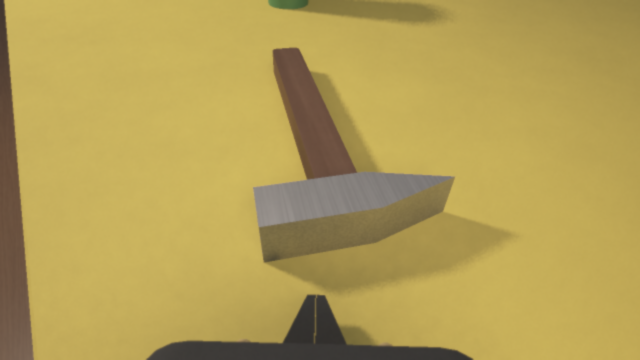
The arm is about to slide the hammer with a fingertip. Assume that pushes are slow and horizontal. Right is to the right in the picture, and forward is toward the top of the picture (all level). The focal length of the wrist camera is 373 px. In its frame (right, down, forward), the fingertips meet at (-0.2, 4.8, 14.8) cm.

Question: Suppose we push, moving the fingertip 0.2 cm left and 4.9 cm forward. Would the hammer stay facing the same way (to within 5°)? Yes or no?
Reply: No

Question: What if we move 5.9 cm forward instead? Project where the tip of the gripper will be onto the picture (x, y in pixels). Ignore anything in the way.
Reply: (316, 195)

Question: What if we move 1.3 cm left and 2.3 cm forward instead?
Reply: (288, 253)
